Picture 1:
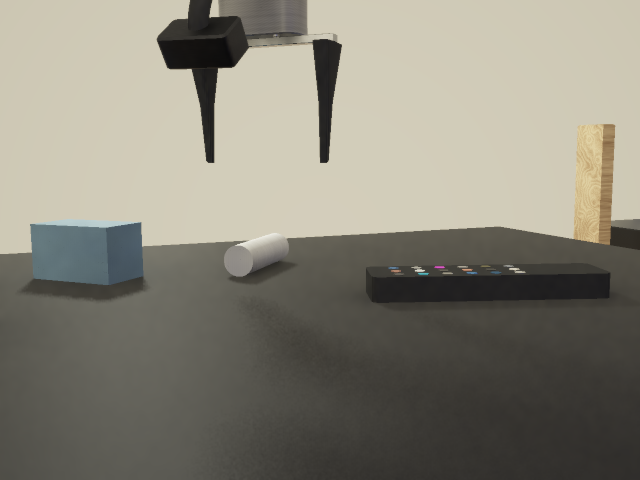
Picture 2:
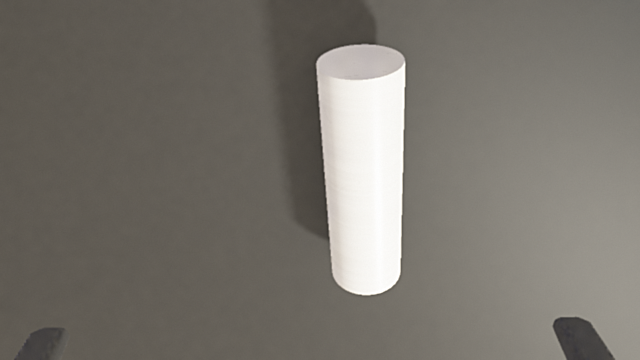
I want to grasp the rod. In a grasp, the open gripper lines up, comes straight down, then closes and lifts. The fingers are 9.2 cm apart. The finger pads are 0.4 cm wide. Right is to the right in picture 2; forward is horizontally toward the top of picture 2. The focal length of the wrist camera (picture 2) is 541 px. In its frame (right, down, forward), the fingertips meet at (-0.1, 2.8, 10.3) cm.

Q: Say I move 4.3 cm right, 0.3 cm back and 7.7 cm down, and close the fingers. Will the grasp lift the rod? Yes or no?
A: Yes

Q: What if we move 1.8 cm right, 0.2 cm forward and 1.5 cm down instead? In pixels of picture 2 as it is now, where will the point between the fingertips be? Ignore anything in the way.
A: (395, 263)

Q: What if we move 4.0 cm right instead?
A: (523, 324)

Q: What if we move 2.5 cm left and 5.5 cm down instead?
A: (219, 168)

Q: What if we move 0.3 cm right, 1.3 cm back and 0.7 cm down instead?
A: (325, 342)
